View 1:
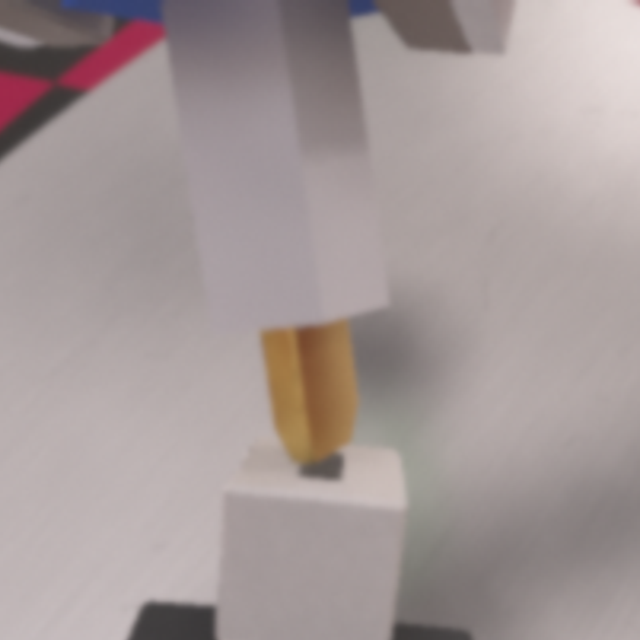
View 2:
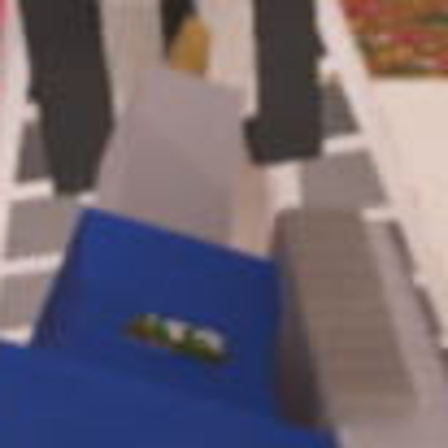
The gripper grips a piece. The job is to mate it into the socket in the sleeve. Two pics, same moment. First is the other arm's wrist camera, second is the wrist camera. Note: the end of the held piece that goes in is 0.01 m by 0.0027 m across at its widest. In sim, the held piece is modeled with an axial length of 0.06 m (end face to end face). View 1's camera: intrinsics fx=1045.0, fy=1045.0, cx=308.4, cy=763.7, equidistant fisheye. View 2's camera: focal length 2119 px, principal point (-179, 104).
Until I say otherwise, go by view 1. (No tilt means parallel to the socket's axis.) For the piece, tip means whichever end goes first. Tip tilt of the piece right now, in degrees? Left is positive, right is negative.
-13°

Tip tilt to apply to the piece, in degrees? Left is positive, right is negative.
+13°

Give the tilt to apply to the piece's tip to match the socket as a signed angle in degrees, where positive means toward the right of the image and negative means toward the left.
-13°
